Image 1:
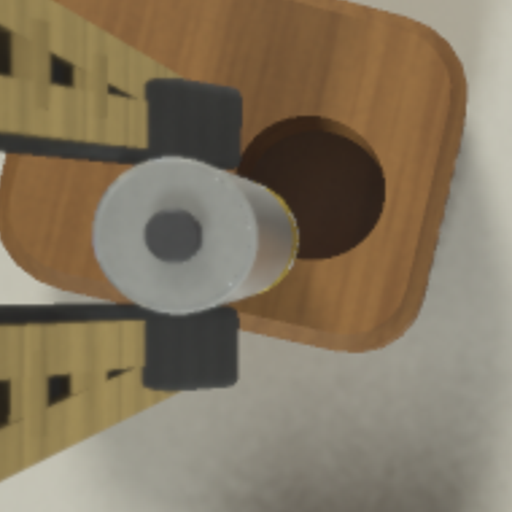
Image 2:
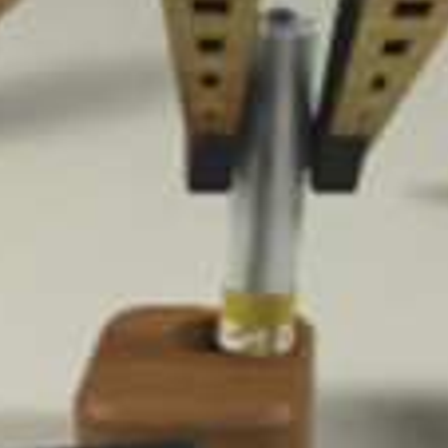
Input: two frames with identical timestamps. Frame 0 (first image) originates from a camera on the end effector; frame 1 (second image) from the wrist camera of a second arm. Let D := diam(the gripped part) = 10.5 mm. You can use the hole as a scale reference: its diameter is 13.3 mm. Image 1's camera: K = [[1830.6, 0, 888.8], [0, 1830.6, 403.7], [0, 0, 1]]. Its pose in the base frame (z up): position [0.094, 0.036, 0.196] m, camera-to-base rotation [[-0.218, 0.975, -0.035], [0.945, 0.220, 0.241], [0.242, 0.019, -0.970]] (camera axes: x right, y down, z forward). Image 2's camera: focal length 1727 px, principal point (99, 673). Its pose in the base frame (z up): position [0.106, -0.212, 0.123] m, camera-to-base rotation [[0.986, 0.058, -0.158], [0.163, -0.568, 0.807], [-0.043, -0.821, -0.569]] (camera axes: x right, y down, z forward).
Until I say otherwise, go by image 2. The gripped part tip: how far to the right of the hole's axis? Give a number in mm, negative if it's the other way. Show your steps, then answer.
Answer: Tip at (255, 342), hole at (216, 334)
Gap along the axis ≈ 1.3 mm
Pushed straight in, it lands at (255, 350)
Its miss has a component of 38.8 px to the right
Scale that way ≈ 6.95 px/mm
Offset = 38.8 / 6.95 = 5.6 mm
Answer: 5.6
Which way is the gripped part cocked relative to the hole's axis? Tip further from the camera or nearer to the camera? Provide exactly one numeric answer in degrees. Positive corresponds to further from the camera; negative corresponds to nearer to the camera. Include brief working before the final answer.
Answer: If it were straight, the gripped part would be seen about 66° from end-on
It's seen about 67° from end-on
Its rear end leans 67 - 66 = 1° further from the camera, so its tip points nearer to the camera
Answer: -1
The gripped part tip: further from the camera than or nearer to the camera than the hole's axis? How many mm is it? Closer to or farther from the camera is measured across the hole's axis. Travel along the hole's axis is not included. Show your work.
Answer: Tip at (255, 342), hole at (216, 334)
Gap along the axis ≈ 1.3 mm
Pushed straight in, it lands at (255, 350)
Its miss has a component of 15.9 px nearer to the camera
Scale that way ≈ 2.86 px/mm
Offset = 15.9 / 2.86 = 5.6 mm
Answer: 5.6 mm nearer
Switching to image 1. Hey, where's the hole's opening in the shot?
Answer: (310, 187)
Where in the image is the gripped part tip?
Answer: (238, 238)
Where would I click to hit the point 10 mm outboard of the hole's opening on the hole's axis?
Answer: (303, 176)
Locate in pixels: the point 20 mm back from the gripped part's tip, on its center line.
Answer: (214, 237)
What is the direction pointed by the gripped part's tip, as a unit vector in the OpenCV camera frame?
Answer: [-0.25, -0.08, 0.97]
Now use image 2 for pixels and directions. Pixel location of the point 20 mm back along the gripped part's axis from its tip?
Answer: (266, 204)
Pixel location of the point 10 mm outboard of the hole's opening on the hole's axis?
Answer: (216, 269)
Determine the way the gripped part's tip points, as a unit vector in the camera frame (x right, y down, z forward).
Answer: [-0.02, 0.83, 0.56]
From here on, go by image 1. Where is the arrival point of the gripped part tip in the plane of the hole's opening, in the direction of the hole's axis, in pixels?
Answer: (239, 239)
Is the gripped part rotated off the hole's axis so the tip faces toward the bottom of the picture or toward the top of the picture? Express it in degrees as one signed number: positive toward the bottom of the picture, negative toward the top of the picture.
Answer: -4
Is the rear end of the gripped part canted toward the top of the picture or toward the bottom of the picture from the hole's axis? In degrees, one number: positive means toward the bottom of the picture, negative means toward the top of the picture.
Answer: 4
